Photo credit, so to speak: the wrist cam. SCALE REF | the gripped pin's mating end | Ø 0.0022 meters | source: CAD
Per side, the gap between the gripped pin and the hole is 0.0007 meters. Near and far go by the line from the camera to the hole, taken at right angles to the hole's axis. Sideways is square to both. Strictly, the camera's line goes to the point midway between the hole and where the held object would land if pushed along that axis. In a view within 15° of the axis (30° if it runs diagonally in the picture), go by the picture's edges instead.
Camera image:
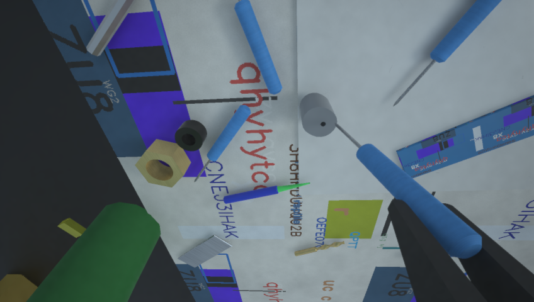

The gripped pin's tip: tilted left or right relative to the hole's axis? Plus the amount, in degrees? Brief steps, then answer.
Tip at (334, 123)
50 mm back along its center line: (375, 161)
If it were straight, that would be at (353, 167)
The difference has a component of 22.3 px right
At about 2.07 px/mm, that's 22.3 / 2.07 = 10.8 mm
Its tail end leans asin(10.8 / 50) = 12° that way, so its tip points left
Final answer: left, 12°
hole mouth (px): (323, 124)
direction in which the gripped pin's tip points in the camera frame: [-0.16, -0.50, 0.85]
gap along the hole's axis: 2.9 mm
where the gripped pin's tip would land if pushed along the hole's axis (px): (333, 121)
